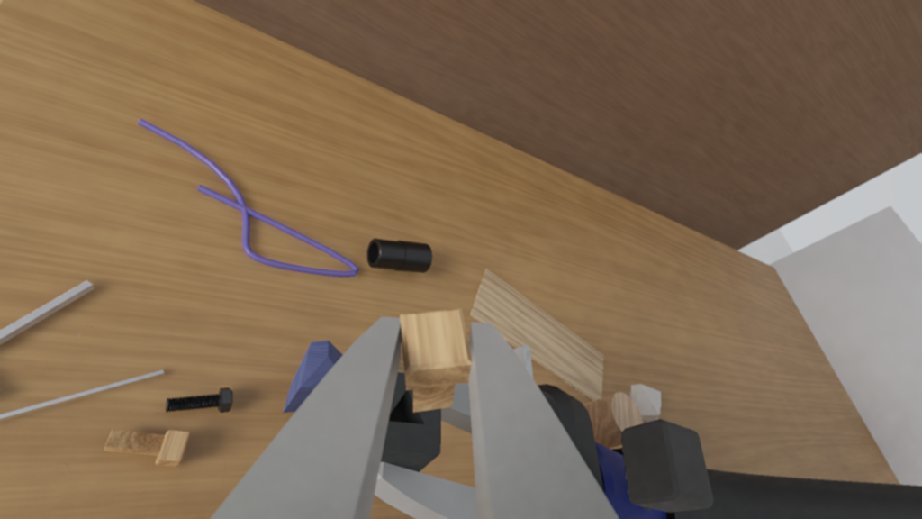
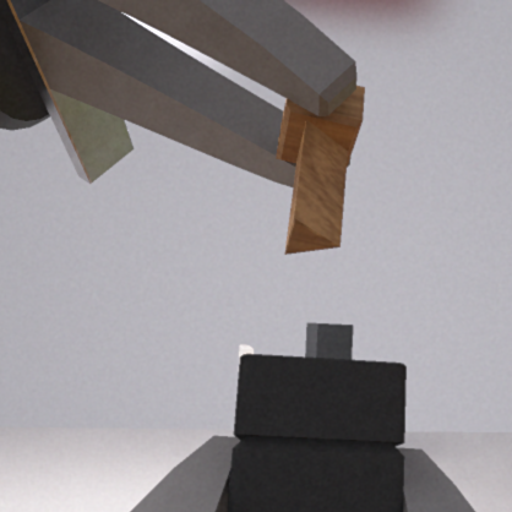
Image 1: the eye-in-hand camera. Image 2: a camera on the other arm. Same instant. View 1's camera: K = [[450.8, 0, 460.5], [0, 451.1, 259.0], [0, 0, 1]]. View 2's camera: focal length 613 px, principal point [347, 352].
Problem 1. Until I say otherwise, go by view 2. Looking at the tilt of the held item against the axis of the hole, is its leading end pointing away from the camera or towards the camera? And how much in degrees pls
towards, 15°
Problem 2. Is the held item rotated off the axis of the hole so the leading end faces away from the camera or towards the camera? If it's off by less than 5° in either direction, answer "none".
towards
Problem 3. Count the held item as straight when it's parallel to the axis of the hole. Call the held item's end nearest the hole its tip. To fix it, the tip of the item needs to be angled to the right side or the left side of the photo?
It needs to be angled to the right side.
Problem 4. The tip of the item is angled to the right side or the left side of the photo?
It is angled to the left side.
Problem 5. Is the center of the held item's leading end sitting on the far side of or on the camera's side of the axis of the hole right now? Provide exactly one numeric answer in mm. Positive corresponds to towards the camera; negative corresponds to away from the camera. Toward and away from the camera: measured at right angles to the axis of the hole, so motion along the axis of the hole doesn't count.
2
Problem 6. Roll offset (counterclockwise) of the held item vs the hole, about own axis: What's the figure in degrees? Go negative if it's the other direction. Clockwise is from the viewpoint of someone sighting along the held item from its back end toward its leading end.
8
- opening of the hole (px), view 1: [406, 411]
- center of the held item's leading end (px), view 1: [431, 399]
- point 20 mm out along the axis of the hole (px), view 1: [422, 388]
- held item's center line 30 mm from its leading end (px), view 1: [434, 346]
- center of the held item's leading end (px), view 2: [306, 241]
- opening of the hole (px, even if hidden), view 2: [321, 371]
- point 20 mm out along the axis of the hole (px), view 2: [327, 261]
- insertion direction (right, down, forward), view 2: [-0.04, 0.98, -0.21]
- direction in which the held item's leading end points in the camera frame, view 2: [-0.06, 0.89, -0.46]
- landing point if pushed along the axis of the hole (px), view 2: [298, 368]
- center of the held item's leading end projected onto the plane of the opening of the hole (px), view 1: [411, 424]
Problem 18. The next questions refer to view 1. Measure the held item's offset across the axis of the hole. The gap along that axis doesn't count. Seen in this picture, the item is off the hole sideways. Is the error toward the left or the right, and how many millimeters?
Toward the right, 2 mm
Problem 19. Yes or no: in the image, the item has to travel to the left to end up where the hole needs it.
Yes
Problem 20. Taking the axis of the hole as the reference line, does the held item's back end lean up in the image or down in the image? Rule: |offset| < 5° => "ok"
ok
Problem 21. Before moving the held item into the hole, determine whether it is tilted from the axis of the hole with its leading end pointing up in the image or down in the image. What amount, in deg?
down, 2°
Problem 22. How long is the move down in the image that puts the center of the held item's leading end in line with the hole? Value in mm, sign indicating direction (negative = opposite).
-4
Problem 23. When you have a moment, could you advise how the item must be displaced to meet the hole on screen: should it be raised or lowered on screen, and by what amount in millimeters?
Raised, 4 mm
